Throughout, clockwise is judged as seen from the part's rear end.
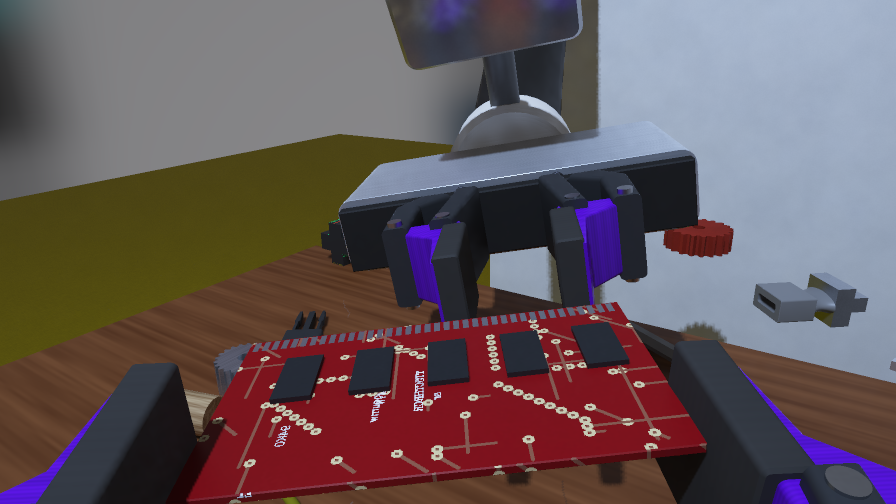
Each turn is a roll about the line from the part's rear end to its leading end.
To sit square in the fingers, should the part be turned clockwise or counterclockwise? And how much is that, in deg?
Clockwise, 6 degrees
